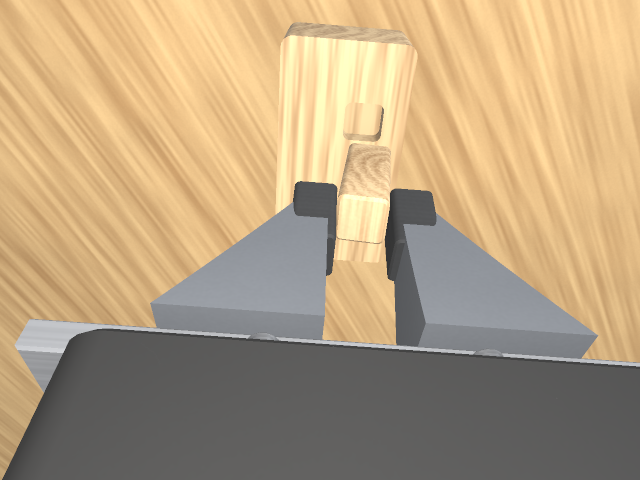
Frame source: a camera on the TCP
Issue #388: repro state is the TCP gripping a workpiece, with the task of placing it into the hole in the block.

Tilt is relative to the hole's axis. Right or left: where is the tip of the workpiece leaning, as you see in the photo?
right
